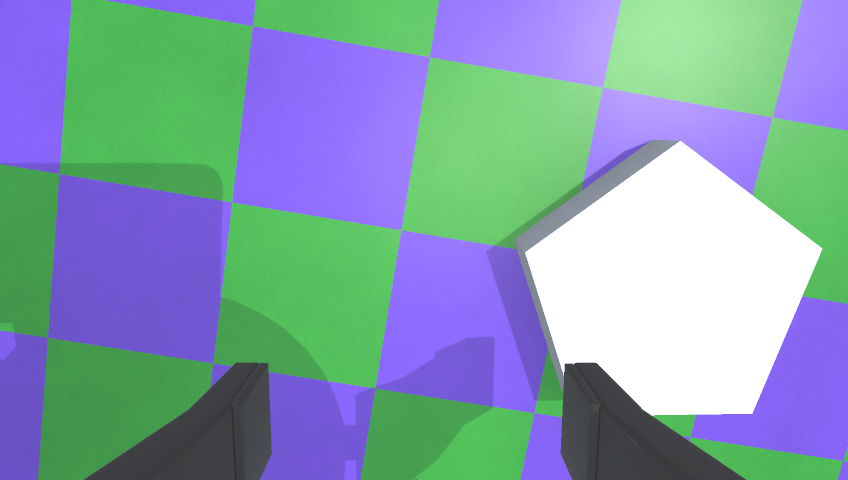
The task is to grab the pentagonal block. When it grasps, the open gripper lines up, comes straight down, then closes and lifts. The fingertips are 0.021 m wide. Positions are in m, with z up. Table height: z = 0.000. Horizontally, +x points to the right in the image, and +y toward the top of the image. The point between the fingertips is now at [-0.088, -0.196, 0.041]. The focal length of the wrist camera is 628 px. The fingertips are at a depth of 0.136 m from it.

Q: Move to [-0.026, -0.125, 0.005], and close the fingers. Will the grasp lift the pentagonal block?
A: No.

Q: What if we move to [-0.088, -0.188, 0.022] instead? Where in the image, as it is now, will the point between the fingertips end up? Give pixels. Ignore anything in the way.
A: [416, 344]

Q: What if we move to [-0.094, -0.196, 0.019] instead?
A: [390, 370]

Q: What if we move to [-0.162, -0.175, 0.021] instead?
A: [106, 290]

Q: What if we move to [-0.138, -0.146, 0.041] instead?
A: [168, 176]
